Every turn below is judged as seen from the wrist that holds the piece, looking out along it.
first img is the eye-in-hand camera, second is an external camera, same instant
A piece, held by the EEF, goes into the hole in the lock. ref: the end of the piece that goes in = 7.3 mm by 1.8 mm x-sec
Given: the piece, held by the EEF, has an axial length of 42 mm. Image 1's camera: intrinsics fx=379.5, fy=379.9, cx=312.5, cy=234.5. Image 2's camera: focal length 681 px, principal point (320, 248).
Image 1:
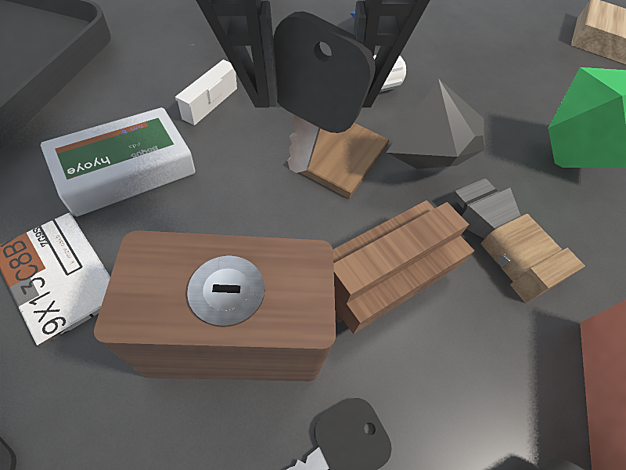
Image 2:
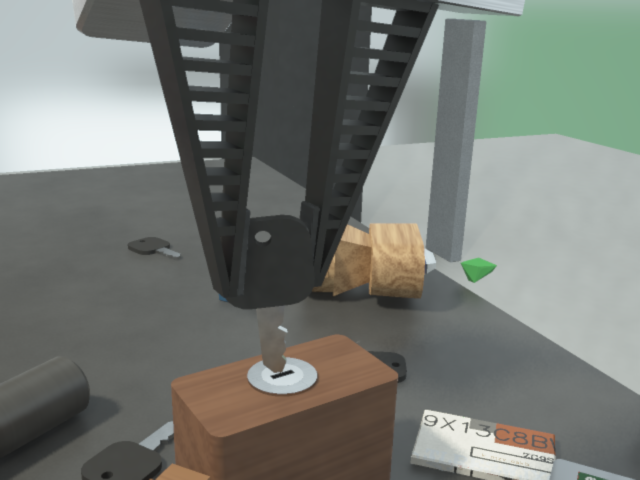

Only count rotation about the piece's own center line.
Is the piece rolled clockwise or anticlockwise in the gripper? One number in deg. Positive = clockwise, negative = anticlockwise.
26.9
